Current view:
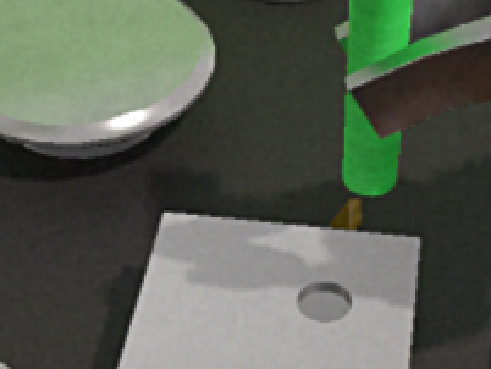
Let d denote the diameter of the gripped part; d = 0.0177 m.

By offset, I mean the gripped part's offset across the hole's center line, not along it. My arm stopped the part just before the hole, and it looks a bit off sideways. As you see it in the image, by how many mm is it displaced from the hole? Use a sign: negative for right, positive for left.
-13.0 mm
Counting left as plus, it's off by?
-13.0 mm
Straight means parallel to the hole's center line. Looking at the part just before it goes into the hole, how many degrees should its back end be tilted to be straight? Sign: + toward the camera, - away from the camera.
-5°
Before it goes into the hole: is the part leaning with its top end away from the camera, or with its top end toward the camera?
toward
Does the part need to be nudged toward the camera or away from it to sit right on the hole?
Toward it
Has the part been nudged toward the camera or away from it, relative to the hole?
Away from it
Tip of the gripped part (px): (369, 176)
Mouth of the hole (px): (324, 301)
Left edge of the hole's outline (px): (296, 299)
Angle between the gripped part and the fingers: 62°
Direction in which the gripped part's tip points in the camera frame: [-0.01, 0.60, 0.80]
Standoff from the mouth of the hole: 58.4 mm
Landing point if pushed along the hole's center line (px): (360, 298)
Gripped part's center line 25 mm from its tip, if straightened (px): (374, 115)
